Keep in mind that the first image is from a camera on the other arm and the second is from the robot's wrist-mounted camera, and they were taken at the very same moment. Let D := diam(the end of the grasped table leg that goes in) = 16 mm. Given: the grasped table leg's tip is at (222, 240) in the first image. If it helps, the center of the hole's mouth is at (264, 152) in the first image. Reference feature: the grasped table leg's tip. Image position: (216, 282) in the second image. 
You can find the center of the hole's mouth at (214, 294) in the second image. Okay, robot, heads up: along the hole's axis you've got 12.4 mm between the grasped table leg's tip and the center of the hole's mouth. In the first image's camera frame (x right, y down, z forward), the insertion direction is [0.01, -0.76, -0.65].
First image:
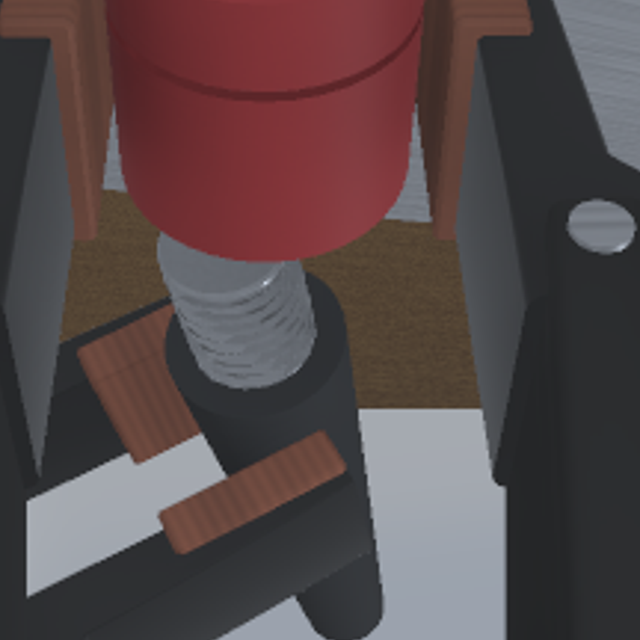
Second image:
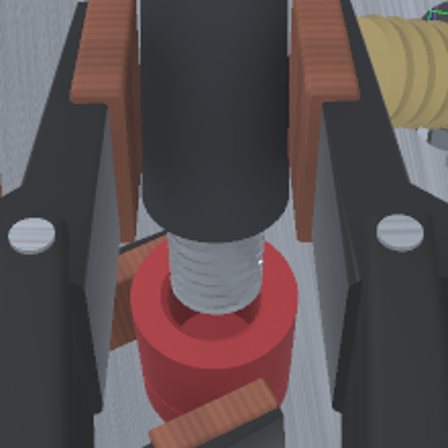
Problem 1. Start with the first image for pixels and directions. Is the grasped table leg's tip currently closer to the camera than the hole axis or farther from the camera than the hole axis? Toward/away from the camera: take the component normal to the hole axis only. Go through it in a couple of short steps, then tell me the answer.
The first image: leading end at (222, 240), hole at (264, 152)
The second image: leading end at (216, 282), hole at (214, 294)
Let g be the gap along the axis, d the offset away from the first image's camera, and s the offset to the right in the first image
s ≈ -4.8 mm
In the first image it looks 9.9 mm out along the axis: 0.7 g - 0.71 d - 0.02 s = 9.9
In the second image it looks 0.4 mm across the axis (right is positive): 0.92 d - 0.4 s = 0.4
Solving: g = 12.3 mm, d = -1.7 mm
Answer: closer
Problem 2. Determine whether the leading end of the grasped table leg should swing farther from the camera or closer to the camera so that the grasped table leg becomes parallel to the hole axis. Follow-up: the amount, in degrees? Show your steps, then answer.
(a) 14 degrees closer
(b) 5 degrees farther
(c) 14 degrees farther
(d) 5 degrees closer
Leading end at (222, 240)
50 mm back along its center line: (289, 443)
If it were straight, that would be at (231, 472)
The difference has a component of 24.6 px farther from the camera
At about 5.96 px/mm, that's 24.6 / 5.96 = 4.1 mm
Its tail end leans asin(4.1 / 50) = 5° that way, so its leading end points closer to the camera
Answer: b
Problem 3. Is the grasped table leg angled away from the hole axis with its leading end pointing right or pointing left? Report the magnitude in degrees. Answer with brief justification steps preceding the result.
Leading end at (222, 240)
50 mm back along its center line: (289, 443)
If it were straight, that would be at (231, 472)
The difference has a component of 58.9 px right
At about 7.14 px/mm, that's 58.9 / 7.14 = 8.2 mm
Its tail end leans asin(8.2 / 50) = 9° that way, so its leading end points left
Answer: 9 degrees left
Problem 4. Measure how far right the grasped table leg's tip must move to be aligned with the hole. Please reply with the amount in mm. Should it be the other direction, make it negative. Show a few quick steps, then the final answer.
Leading end at (222, 240), hole at (264, 152)
Gap along the axis ≈ 12.4 mm
Pushed straight in, it lands at (220, 163)
Its miss has a component of 44.8 px left
Scale that way ≈ 9.39 px/mm
Offset = 44.8 / 9.39 = 4.8 mm
Answer: 4.8
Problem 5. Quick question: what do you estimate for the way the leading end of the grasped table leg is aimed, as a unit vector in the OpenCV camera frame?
[-0.15, -0.69, -0.71]
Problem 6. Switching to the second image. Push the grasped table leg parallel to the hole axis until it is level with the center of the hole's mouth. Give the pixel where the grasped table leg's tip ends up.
(217, 317)
